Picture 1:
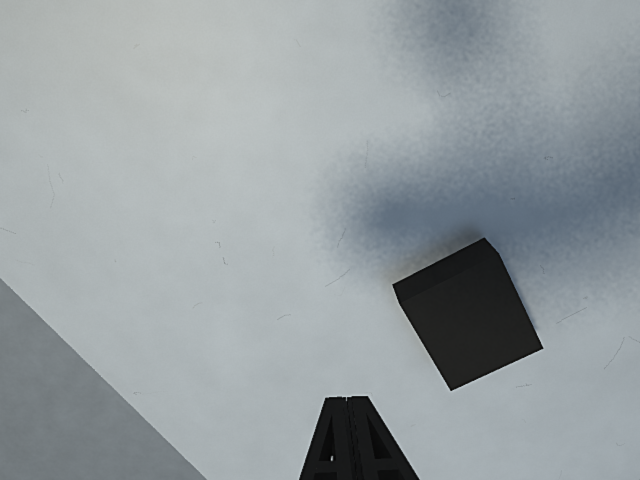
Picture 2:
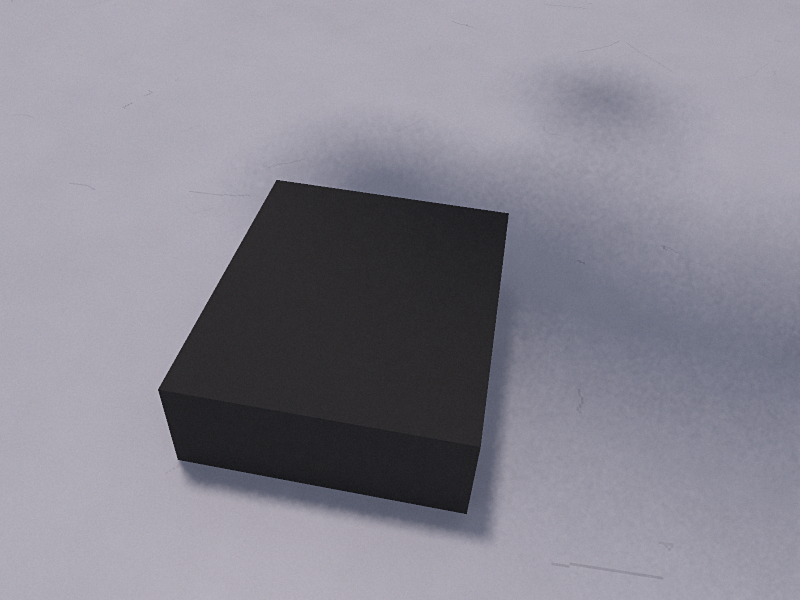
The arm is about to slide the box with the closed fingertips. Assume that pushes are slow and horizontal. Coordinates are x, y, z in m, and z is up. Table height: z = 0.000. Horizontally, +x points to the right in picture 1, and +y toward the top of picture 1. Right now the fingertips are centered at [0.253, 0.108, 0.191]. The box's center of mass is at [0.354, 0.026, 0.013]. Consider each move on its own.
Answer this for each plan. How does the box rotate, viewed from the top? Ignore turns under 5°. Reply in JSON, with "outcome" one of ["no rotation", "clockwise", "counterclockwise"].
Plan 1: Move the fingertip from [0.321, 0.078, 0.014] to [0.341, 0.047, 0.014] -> {"outcome": "no rotation"}
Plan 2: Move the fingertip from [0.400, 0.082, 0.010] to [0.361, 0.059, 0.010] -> {"outcome": "counterclockwise"}
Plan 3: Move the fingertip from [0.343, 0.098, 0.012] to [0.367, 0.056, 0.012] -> {"outcome": "clockwise"}
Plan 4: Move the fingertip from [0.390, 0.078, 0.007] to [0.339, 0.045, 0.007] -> {"outcome": "counterclockwise"}
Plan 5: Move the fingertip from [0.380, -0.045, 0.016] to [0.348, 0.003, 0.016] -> {"outcome": "clockwise"}
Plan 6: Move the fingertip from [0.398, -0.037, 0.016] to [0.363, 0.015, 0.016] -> {"outcome": "no rotation"}
